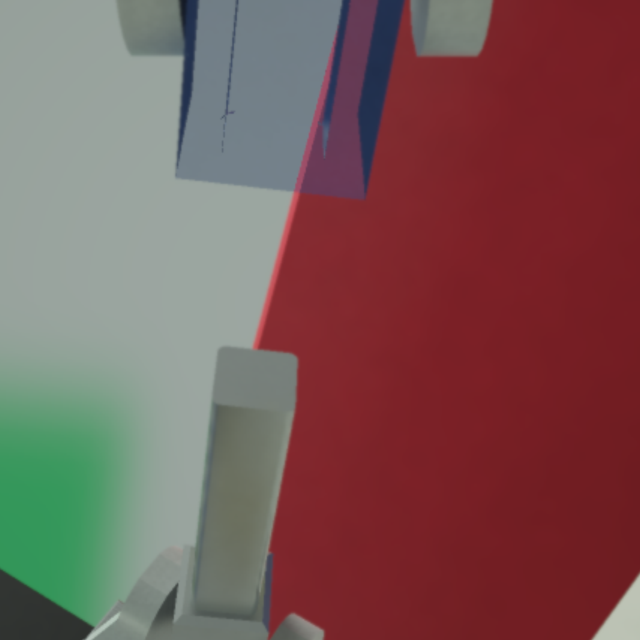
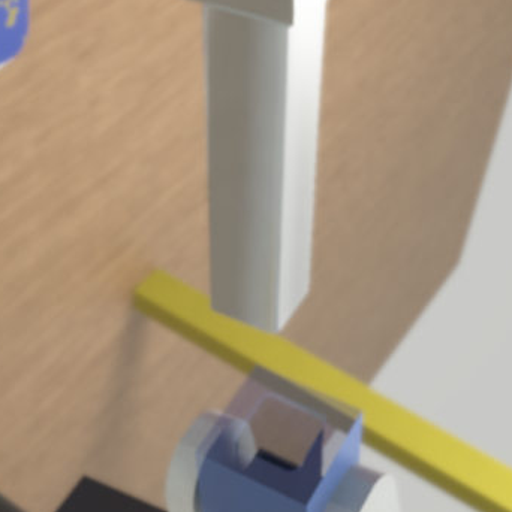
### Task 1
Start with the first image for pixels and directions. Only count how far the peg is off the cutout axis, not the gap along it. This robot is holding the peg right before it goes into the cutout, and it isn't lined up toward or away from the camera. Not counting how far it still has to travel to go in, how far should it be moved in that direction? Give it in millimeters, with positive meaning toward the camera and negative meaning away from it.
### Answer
-1.8 mm

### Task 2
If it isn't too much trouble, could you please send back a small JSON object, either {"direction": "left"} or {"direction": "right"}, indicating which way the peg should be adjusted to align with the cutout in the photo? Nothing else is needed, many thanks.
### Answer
{"direction": "left"}

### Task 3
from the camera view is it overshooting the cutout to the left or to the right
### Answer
to the right

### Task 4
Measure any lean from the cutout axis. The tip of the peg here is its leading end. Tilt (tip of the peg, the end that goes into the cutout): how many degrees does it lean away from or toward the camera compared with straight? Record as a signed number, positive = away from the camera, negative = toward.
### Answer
-4°
